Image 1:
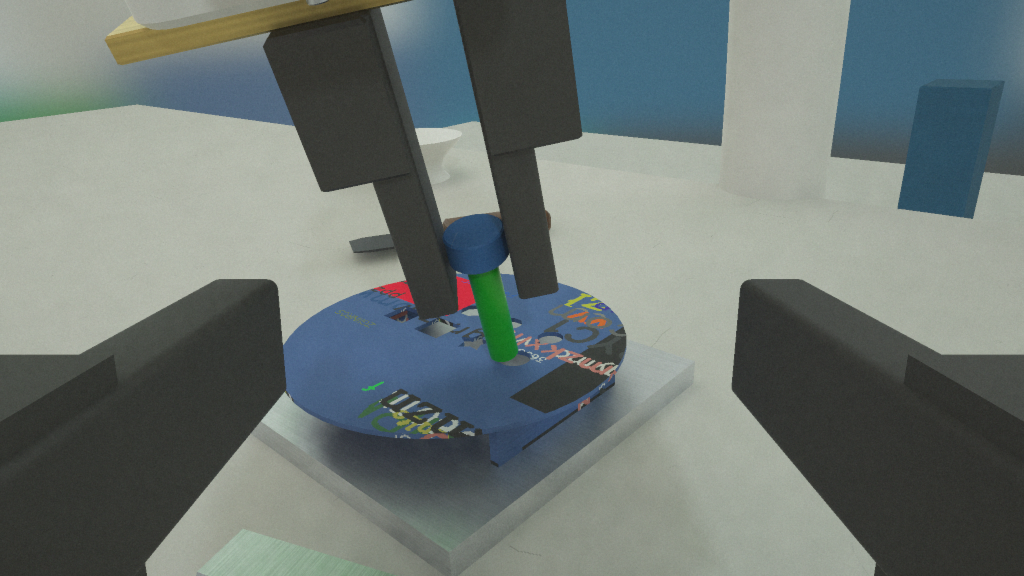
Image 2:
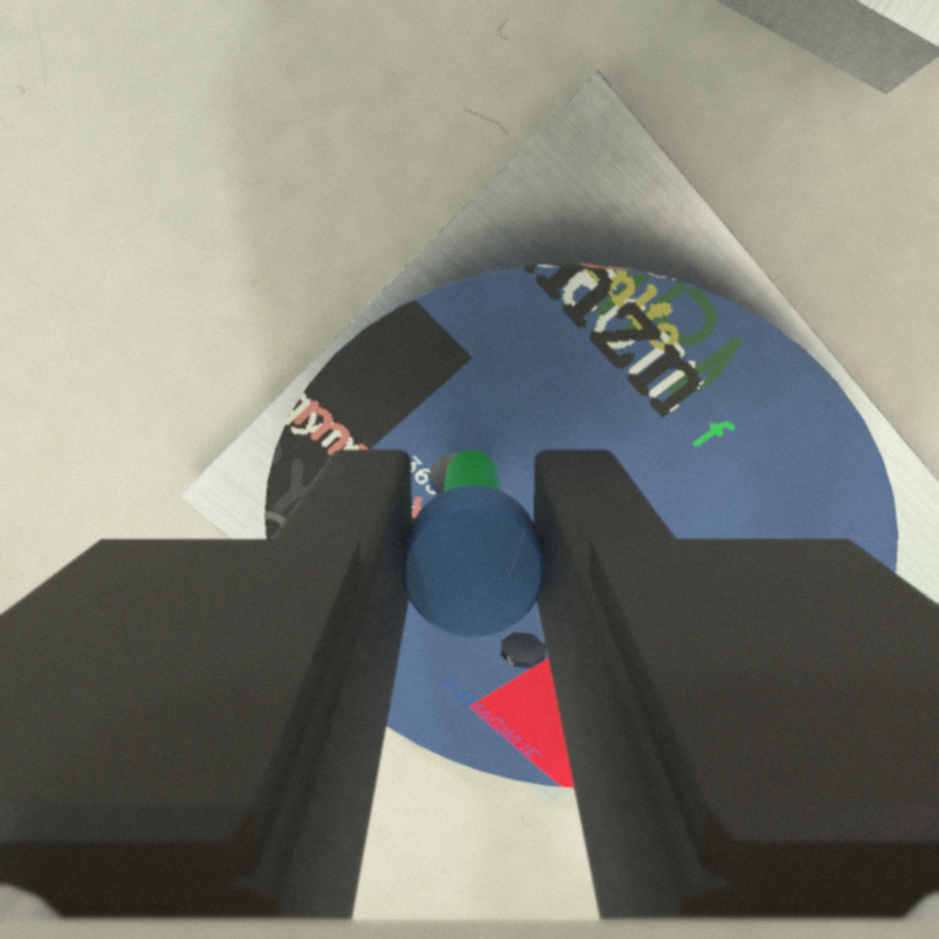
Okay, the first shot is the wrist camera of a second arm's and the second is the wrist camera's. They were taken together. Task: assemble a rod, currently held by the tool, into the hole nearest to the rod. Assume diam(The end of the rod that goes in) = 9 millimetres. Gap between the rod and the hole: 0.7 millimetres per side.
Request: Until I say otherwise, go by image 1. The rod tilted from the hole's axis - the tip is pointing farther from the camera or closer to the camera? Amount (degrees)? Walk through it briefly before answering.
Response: If it were straight, the rod would be seen about 62° from end-on
It's seen about 48° from end-on
Its back end leans 62 - 48 = 14° closer to the camera, so its tip points farther from the camera
Final answer: 14 degrees farther
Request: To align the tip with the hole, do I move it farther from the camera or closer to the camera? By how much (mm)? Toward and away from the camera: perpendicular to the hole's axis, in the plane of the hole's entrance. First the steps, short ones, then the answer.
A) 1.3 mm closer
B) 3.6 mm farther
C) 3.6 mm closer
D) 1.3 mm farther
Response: Image 1: tip at [503, 351], hole at [514, 357]
Image 2: tip at [472, 475], hole at [457, 479]
Let g be the gap along the axis, d the offset away from image 1's camera, and s the offset to the right in image 1
s ≈ -3.1 mm
In image 1 it looks 2.0 mm out along the axis: 0.88 g + 0.48 d = 2.0
In image 2 it looks -1.5 mm out along the axis: 0.52 g + 0.83 d + 0.23 s = -1.5
Solving: g = 4.2 mm, d = -3.6 mm
Final answer: B
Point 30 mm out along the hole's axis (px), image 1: [510, 269]
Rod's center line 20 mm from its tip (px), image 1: [491, 302]
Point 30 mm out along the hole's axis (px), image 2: [424, 578]
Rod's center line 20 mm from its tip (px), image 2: [472, 509]
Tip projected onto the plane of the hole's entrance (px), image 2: [475, 463]
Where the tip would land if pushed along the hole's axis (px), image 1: [504, 363]
